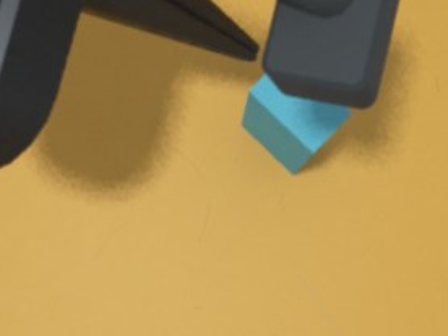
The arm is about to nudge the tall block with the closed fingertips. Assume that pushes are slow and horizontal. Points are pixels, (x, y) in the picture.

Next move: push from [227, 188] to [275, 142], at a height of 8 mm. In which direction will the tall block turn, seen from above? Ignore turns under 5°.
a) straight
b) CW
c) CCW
a
